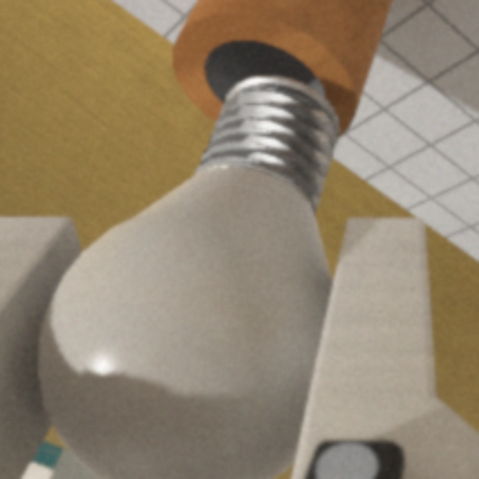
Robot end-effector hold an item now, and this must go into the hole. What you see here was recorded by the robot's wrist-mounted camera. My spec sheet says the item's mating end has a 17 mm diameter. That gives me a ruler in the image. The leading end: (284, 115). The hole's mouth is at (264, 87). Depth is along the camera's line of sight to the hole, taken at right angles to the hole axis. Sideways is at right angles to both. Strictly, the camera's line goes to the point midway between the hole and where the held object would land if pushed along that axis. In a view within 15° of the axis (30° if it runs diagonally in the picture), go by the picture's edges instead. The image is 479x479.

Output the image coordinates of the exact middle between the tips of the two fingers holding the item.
(220, 279)
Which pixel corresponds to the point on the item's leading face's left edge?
(233, 94)
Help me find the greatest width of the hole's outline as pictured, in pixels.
127 px
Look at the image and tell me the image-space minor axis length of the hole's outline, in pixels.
79 px
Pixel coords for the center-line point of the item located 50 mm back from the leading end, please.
(163, 455)
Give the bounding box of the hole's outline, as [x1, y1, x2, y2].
[204, 39, 324, 129]
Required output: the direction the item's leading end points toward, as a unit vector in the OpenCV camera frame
[0.14, -0.79, 0.60]
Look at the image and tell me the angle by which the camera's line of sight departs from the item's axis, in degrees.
50°
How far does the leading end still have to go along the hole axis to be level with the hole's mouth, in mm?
3 mm
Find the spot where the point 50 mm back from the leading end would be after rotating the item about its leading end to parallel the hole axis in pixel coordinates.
(149, 455)
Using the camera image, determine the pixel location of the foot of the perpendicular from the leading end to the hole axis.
(258, 100)
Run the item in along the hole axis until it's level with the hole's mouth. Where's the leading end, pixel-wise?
(290, 101)
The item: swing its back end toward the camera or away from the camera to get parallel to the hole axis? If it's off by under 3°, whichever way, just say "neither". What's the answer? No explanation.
neither
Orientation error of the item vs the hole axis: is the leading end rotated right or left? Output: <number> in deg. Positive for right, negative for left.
-1
